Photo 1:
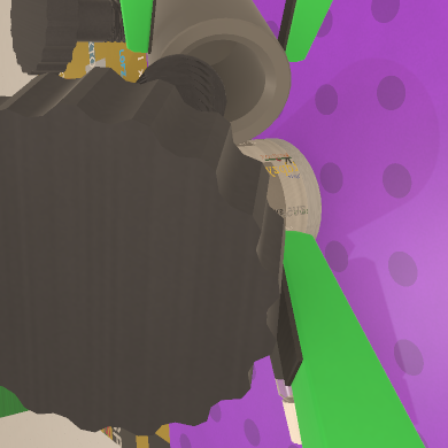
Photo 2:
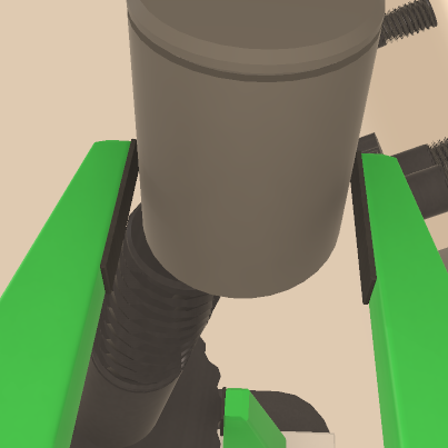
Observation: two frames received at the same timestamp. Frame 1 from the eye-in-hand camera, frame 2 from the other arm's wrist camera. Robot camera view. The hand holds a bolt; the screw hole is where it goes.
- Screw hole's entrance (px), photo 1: [220, 86]
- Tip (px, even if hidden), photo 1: [181, 96]
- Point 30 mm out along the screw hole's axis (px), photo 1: [242, 151]
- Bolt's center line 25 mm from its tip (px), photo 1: [156, 144]
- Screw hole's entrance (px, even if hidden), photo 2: [242, 211]
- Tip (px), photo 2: [185, 234]
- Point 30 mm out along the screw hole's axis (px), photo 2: [235, 316]
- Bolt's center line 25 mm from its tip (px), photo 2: [150, 319]
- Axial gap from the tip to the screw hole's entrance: 7 mm
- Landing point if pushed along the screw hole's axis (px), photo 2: [184, 208]
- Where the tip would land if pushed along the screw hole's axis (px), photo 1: [179, 84]
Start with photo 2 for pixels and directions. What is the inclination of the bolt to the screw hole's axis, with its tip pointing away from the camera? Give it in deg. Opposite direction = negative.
1
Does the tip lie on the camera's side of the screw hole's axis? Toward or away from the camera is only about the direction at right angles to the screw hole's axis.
No
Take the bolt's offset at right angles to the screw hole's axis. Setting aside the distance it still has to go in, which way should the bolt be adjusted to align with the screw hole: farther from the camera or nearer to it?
Nearer
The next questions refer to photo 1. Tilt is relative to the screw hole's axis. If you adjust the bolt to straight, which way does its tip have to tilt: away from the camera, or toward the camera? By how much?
Toward the camera, 8 degrees
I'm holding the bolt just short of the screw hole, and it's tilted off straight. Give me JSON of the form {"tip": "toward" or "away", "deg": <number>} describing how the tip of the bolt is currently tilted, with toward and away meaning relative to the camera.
{"tip": "away", "deg": 8}
